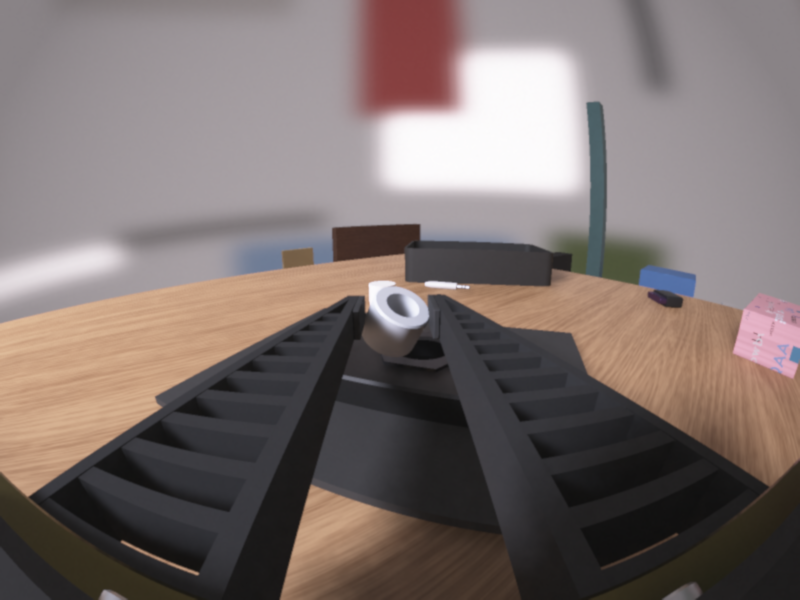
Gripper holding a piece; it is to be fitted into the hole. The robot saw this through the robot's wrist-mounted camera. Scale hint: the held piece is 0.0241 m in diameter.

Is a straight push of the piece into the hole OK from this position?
Not yet. Tilt the piece's tail end 22° to the left and 23° away from the viewer, pivoting on its bottom. Shift the piece 15.5 mm to the right and 8.4 mm away from the viewer. Then slide it straight in.
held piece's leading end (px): [387, 335]
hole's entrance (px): [422, 347]
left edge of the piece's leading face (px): [361, 327]
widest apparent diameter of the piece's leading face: 56 px
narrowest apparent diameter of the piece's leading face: 37 px
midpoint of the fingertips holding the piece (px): [396, 307]
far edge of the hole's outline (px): [421, 337]
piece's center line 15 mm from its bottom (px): [400, 310]
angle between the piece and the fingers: 67°
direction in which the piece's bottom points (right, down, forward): [-0.35, 0.73, 0.59]
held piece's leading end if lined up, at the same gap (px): [422, 328]
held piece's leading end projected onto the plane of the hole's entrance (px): [388, 354]
